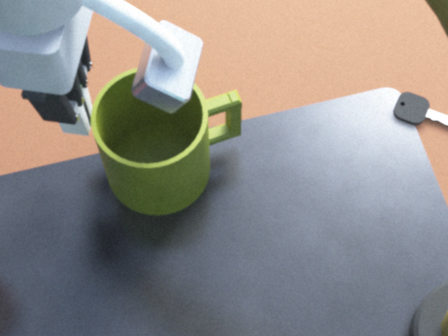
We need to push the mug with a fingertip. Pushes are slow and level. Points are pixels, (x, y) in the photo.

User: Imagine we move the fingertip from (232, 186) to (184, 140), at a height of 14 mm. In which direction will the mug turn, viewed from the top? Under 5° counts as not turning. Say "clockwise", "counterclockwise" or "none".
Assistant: counterclockwise
